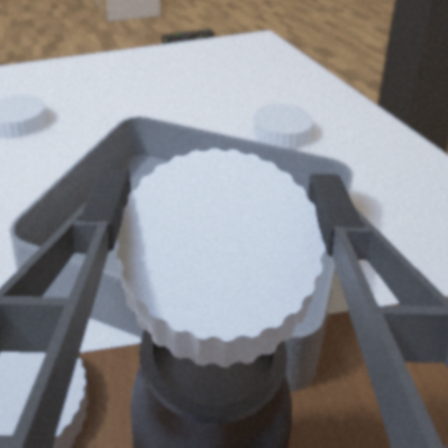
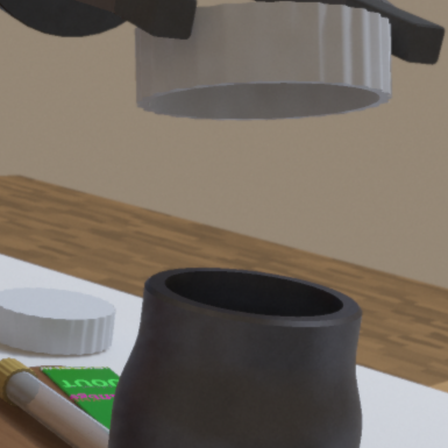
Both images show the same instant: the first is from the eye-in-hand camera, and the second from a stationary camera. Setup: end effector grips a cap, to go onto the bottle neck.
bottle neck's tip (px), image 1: (213, 343)
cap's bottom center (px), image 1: (218, 260)
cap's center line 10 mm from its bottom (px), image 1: (219, 241)
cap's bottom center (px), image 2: (264, 102)
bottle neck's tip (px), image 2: (254, 292)
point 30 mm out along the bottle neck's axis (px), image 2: (271, 160)
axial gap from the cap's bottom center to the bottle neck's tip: 42 mm
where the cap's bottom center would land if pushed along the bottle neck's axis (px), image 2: (239, 286)
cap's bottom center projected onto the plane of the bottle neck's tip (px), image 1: (214, 358)
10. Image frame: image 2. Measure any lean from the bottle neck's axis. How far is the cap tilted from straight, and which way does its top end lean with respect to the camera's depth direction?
14 degrees, top end away from the camera
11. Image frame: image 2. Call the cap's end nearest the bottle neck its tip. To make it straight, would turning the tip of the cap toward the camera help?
No
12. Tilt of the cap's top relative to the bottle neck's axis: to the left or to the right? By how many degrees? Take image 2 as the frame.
left, 9°
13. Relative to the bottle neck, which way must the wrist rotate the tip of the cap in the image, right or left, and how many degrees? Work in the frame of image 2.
Left, 9 degrees
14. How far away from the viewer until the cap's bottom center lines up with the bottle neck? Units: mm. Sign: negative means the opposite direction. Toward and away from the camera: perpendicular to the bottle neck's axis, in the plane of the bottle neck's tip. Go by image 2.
-4
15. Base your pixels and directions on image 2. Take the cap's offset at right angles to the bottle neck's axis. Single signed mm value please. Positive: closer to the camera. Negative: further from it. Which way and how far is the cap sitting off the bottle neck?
-4
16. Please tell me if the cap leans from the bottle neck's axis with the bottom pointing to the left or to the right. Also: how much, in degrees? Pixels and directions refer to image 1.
left, 1°
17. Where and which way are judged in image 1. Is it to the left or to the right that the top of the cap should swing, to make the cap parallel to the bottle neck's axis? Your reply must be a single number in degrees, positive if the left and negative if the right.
+1
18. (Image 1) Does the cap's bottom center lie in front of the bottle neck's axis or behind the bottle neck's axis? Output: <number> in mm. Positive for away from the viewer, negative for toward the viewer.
-5
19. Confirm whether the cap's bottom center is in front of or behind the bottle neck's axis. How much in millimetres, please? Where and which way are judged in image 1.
in front, 5 mm
